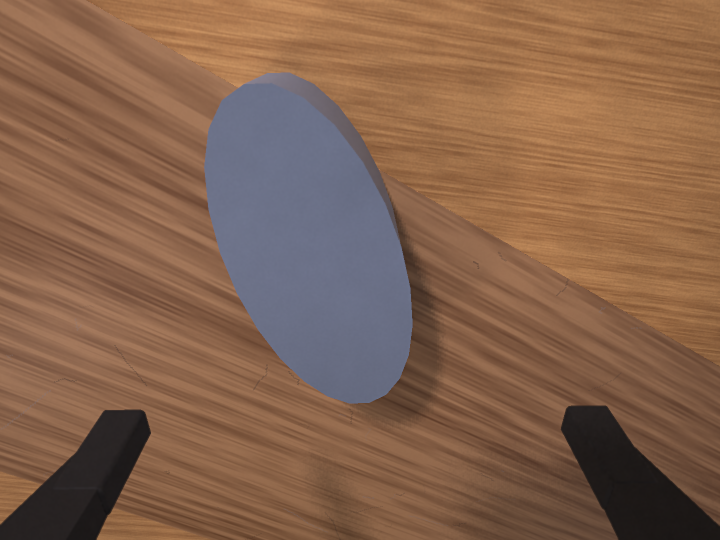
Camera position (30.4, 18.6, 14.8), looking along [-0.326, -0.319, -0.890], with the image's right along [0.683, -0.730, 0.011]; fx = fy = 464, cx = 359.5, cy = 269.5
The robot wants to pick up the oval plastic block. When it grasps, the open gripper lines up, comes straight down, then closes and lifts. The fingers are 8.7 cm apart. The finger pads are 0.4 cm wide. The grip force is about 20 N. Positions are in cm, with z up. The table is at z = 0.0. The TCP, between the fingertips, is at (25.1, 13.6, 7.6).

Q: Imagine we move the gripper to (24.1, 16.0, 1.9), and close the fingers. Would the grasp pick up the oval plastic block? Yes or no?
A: Yes

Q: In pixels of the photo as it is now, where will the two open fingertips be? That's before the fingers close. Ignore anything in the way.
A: (135, 263) and (416, 262)

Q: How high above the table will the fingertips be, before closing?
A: 1.9 cm
